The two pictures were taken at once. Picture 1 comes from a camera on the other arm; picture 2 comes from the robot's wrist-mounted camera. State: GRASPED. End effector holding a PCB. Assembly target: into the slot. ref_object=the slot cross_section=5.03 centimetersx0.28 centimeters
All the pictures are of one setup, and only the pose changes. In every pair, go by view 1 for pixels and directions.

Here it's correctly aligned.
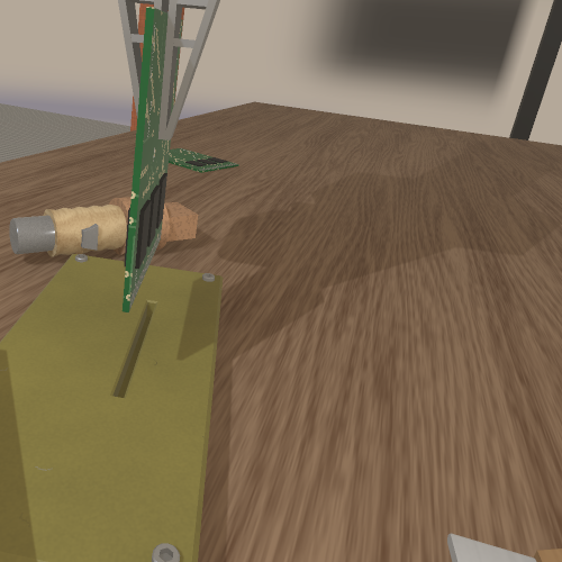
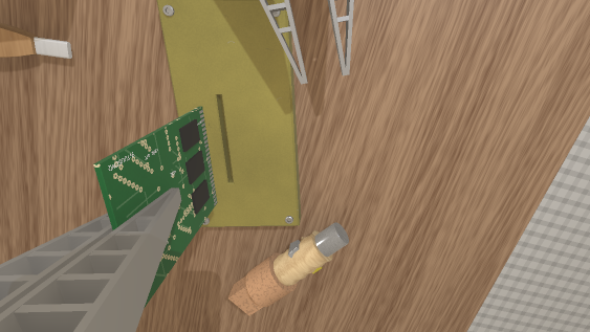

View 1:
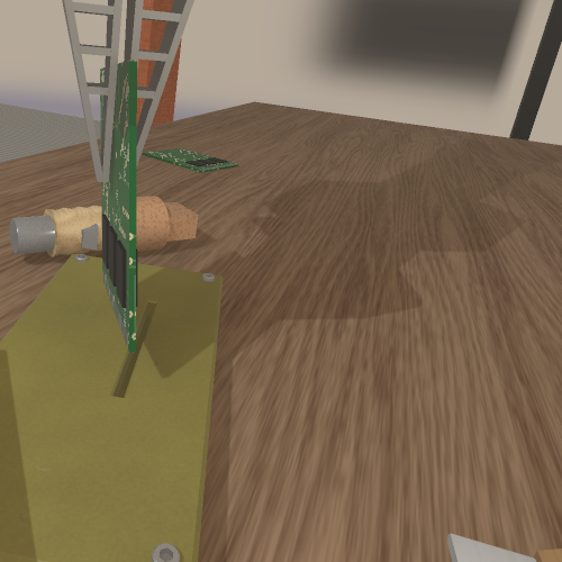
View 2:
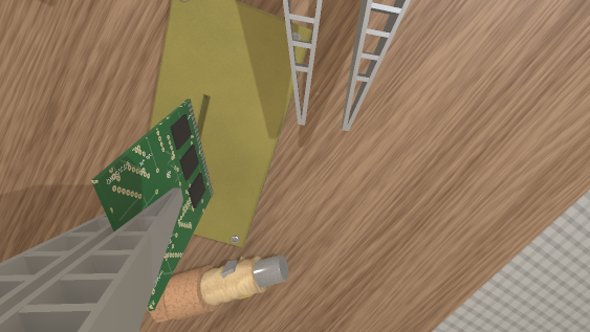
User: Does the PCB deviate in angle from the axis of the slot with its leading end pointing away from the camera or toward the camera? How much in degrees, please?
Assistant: toward, 5 degrees
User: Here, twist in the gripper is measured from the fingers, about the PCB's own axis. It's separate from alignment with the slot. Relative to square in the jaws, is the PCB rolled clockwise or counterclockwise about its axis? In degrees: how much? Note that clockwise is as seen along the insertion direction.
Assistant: counterclockwise, 1 degree
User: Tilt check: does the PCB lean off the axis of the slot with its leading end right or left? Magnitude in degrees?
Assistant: right, 4 degrees
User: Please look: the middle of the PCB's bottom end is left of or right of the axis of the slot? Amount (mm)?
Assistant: left, 6.7 mm
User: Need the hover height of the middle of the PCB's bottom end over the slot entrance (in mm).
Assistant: 10.6 mm
